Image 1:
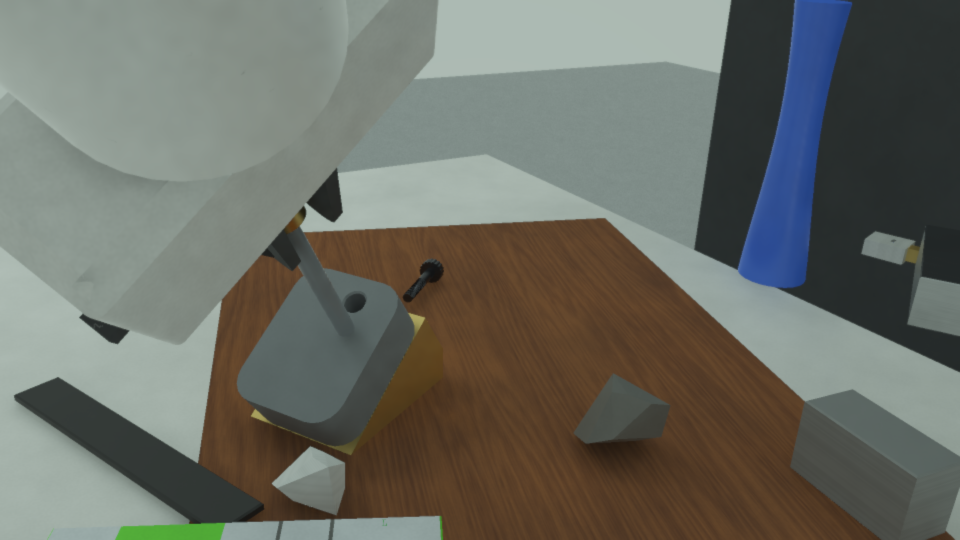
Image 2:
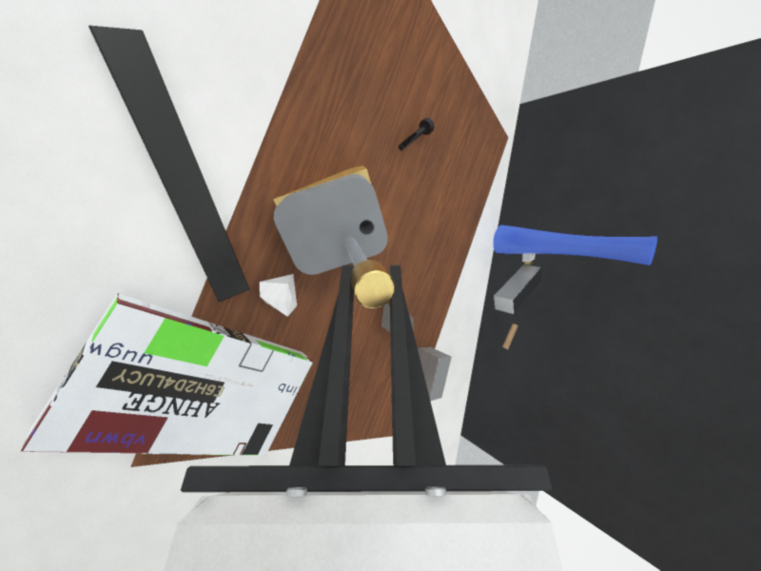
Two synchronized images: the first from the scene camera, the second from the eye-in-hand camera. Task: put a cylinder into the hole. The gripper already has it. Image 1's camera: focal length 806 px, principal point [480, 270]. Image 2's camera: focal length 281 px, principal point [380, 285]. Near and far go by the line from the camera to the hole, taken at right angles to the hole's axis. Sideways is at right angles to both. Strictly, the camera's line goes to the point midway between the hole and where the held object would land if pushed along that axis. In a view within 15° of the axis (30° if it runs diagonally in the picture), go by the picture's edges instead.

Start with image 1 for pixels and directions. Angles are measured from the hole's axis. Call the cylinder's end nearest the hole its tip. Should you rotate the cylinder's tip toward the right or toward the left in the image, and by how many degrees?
Toward the right, 5°
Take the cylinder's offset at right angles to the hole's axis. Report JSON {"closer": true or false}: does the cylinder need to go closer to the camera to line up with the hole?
{"closer": false}
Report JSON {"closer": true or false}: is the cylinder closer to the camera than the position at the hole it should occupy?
{"closer": true}
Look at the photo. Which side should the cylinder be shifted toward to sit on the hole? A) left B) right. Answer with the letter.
B
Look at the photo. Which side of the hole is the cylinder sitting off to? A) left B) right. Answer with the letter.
A
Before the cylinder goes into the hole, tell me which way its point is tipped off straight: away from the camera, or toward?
Toward
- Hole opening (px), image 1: [354, 302]
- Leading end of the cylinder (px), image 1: [345, 328]
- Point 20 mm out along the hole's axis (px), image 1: [332, 271]
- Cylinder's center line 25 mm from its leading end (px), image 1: [320, 283]
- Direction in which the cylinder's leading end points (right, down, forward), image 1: [0.22, 0.65, 0.72]
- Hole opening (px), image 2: [366, 227]
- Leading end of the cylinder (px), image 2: [349, 242]
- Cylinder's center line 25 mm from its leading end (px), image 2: [356, 254]
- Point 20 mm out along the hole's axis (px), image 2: [370, 238]
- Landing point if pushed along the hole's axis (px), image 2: [349, 240]
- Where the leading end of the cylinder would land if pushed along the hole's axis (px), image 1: [347, 331]
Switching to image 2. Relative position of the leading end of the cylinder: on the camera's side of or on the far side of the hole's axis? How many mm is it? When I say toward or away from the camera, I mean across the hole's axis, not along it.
5.4 mm to the far side
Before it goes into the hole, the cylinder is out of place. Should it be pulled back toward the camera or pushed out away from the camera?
Pulled back
